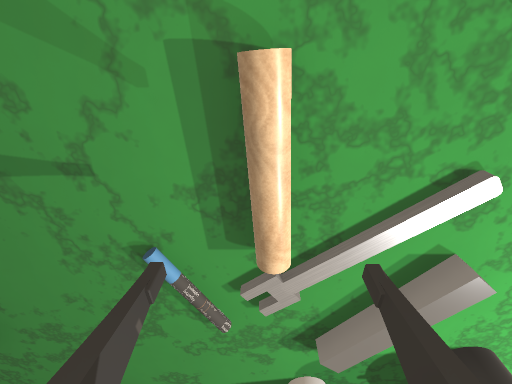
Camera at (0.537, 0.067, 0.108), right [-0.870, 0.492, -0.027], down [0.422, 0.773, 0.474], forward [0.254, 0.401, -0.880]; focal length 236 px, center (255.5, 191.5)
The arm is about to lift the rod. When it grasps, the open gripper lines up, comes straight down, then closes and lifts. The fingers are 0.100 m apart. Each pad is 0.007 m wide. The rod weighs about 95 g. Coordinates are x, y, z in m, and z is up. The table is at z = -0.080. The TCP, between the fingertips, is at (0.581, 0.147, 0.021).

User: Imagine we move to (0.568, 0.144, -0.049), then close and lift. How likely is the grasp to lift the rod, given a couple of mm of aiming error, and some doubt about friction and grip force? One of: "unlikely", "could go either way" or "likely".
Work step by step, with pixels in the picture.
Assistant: Open fingertips: (209, 189) and (343, 189)
Their height above the table: 0.031 m
Way in: clear.
The fingers overlap it by 0.003 m from their tips.
They meet a corner or a slope.
That's too steep for friction to hold.
Answer: unlikely

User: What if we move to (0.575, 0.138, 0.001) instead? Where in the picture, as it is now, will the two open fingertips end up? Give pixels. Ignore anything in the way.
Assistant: (176, 227) and (354, 228)

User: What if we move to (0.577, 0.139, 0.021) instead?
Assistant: (161, 256) and (365, 258)
